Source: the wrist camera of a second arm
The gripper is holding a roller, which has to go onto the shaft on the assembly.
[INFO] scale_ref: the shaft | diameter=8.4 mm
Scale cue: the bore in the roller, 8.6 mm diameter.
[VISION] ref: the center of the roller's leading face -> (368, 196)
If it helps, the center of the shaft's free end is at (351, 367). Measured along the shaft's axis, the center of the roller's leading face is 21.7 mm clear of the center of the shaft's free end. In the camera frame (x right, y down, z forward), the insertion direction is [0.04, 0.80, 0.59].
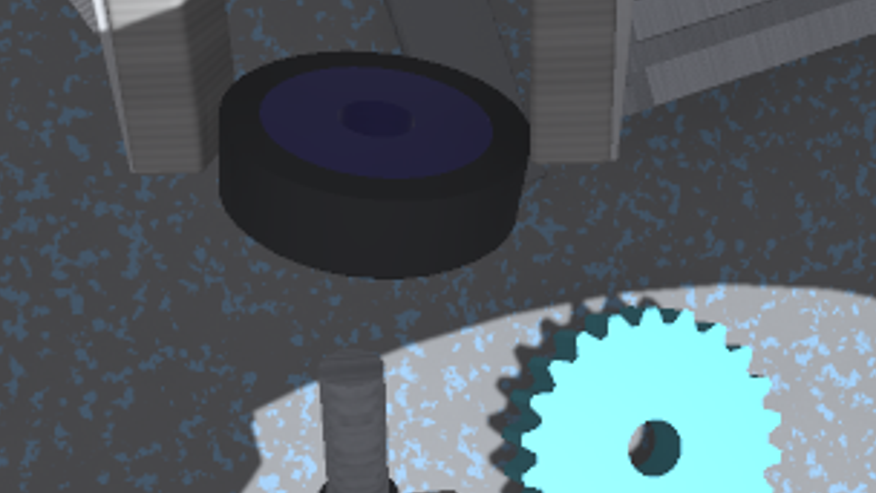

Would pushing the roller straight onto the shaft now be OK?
Not yet. Tilt the roller's back end 7° to the left and 5° away from the viewer, pivoting on its leading end. Move the roller 3 mm to the left and 3 mm toward the viewer. Then push it straight on.
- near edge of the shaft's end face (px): (352, 387)
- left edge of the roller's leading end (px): (219, 187)
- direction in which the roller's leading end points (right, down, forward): [-0.09, 0.75, 0.65]
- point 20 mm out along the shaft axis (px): (343, 224)
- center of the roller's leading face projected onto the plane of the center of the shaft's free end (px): (374, 351)
